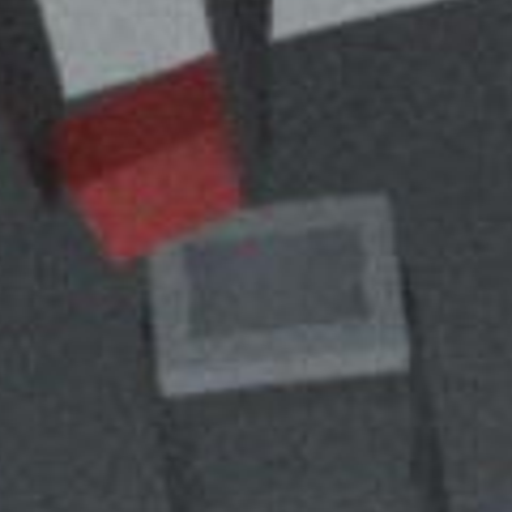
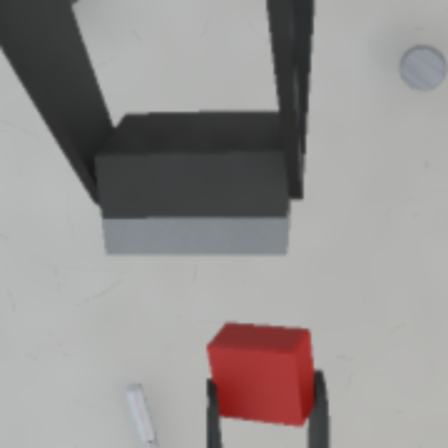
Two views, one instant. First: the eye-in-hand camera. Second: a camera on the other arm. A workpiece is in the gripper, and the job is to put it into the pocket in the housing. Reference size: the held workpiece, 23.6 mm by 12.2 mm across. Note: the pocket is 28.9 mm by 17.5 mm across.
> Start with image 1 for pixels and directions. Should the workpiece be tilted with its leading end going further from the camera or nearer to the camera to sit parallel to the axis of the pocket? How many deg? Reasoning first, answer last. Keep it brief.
If it were straight, the workpiece would be seen about 30° from end-on
It's seen about 28° from end-on
Its back end leans 30 - 28 = 2° nearer to the camera, so its leading end points further from the camera
So: 2° nearer

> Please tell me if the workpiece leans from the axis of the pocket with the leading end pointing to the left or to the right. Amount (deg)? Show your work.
Leading end at (179, 197)
20 mm back along its center line: (146, 133)
If it were straight, that would be at (161, 123)
The difference has a component of 15.9 px to the left
At about 7.73 px/mm, that's 15.9 / 7.73 = 2.1 mm
Its back end leans asin(2.1 / 20) = 6° that way, so its leading end points to the right
So: 6° right

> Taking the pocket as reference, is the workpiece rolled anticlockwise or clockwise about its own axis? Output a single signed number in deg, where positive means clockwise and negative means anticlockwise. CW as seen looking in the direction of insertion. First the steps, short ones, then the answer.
Across its leading end, its midline runs from (110, 230) to (248, 165)
Matched to the pocket, that would run from (105, 210) to (254, 185)
So it's rolled about 18° anticlockwise
So: -18

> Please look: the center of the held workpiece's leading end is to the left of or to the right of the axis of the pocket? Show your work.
Leading end at (179, 197), pocket at (274, 280)
Gap along the axis ≈ 29.9 mm
Pushed straight in, it lands at (201, 287)
Its miss has a component of 73.5 px to the left
Scale that way ≈ 6.19 px/mm
Offset = 73.5 / 6.19 = 11.9 mm
So: left

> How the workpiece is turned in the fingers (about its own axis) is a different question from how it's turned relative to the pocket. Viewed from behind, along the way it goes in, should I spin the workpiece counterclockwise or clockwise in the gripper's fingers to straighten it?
clockwise

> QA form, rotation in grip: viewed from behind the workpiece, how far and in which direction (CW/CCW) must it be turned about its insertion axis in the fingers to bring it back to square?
26° CW
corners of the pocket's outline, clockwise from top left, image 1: (182, 243), (357, 223), (369, 319), (189, 339)
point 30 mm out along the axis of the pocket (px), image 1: (262, 189)
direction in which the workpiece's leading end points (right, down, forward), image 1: [0.09, 0.17, 0.98]
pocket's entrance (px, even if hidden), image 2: (203, 227)
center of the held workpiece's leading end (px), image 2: (257, 335)
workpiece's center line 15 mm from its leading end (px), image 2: (264, 385)
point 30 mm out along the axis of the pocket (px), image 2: (210, 335)
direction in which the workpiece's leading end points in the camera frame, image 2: [-0.07, -0.83, -0.55]
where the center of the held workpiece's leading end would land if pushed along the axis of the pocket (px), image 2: (254, 226)
